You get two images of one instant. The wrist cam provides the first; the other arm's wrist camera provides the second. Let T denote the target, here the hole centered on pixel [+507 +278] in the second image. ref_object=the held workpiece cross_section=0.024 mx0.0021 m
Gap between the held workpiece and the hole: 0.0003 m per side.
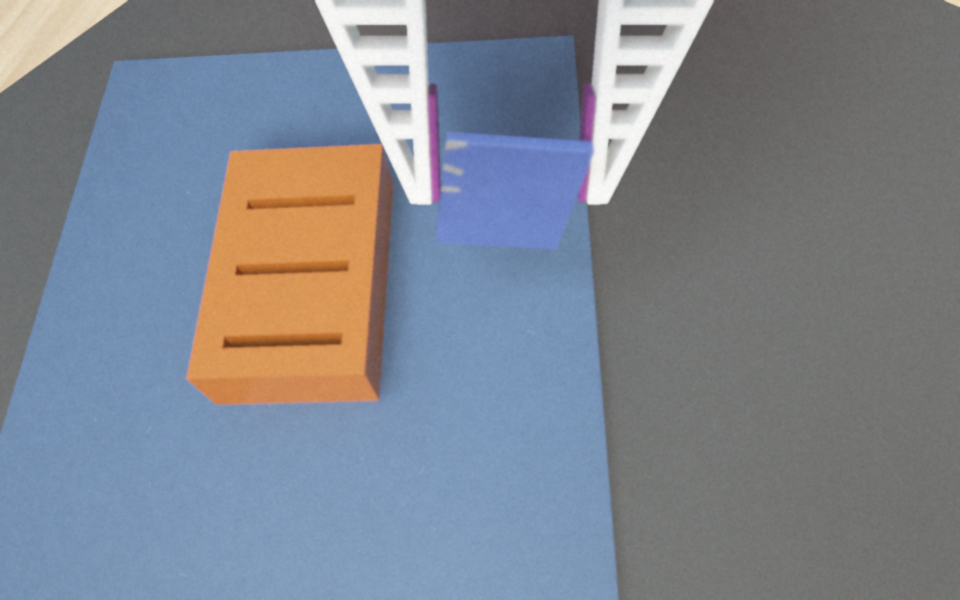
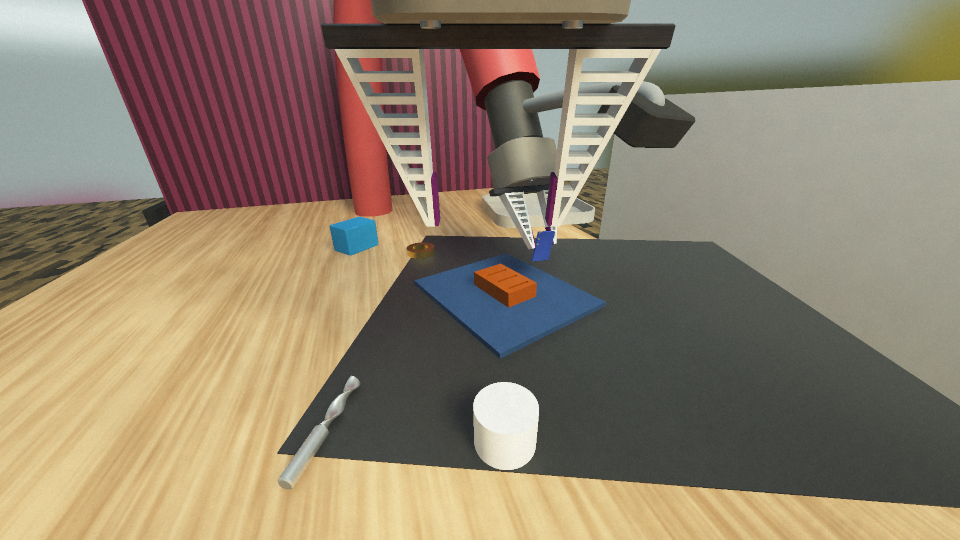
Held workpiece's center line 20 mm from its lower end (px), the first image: x=510, y=184
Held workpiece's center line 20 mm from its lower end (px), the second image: x=544, y=242
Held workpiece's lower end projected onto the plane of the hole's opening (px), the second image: x=539, y=267
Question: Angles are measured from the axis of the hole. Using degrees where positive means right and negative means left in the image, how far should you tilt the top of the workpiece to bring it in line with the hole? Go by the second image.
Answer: -8.7°
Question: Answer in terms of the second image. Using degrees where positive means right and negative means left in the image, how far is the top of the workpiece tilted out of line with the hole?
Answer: 8.7°
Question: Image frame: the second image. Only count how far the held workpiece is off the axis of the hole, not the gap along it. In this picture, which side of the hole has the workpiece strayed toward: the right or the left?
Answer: It has strayed toward the right.
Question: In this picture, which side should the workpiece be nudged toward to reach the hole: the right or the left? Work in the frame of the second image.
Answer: It should be nudged toward the left.
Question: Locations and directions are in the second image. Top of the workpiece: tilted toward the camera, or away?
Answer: Away
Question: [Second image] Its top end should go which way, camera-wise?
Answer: Toward the camera.
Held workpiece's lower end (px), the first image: x=496, y=241
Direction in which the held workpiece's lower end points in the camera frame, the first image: [-0.11, 0.43, 0.90]
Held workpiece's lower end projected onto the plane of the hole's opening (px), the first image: x=498, y=263
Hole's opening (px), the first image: x=291, y=267
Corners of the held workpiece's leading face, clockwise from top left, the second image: x=531, y=260, x=546, y=259, x=548, y=259, x=532, y=261
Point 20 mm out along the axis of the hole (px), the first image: x=260, y=215
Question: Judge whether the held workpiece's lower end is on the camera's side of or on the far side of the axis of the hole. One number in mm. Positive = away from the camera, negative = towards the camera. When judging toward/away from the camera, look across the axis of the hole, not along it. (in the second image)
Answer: 30
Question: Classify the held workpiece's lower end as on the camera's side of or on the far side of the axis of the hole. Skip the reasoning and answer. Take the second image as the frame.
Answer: Far side
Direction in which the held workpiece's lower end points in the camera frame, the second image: [-0.16, 0.92, 0.35]
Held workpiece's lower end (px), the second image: x=539, y=260
